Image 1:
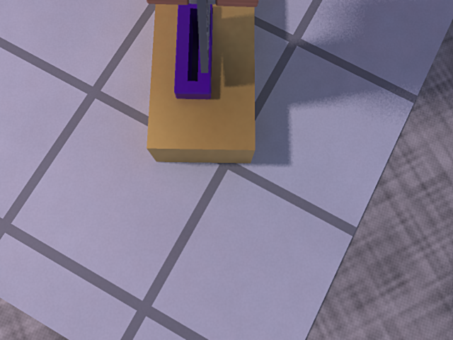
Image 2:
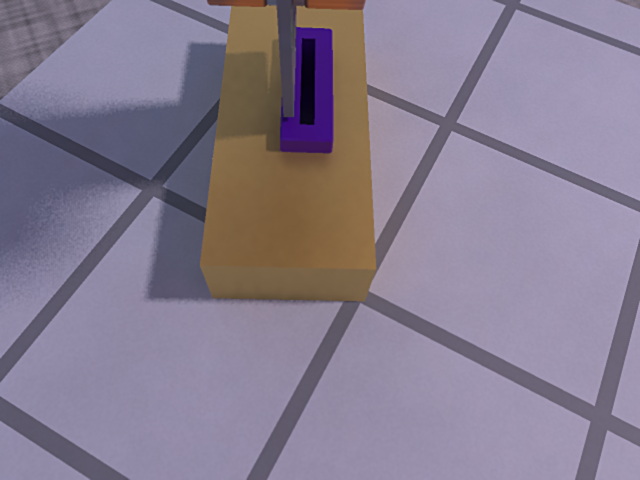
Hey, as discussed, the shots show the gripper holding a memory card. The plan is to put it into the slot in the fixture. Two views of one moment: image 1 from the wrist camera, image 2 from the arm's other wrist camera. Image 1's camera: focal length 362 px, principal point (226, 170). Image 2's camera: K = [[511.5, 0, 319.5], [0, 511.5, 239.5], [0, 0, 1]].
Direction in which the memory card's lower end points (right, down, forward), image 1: [-0.03, 0.34, 0.94]
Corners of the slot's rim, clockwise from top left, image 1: (190, 8), (199, 8), (197, 81), (187, 81)
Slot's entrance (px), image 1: (193, 43)
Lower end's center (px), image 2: (290, 68)
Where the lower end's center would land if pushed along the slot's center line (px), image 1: (206, 44)
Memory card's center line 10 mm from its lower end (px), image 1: (204, 15)
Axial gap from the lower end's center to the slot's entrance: 3 mm
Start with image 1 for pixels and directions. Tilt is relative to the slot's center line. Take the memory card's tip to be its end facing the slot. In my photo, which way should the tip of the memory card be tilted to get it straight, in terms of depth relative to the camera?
Away from the camera
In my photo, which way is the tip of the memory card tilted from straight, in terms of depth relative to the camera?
Toward the camera
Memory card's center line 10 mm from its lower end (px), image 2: (289, 35)
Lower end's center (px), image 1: (205, 39)
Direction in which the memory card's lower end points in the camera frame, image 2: [-0.03, 0.34, 0.94]
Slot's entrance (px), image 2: (307, 79)
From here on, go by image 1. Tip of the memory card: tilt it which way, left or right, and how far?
2° to the right
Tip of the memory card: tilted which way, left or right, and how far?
2° to the left
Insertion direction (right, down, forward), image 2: [-0.05, 0.46, 0.89]
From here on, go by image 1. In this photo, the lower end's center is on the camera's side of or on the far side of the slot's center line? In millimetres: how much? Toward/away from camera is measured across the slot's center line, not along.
1 mm to the camera's side
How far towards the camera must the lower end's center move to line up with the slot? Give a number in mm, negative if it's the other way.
-1
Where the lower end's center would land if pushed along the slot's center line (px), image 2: (290, 78)
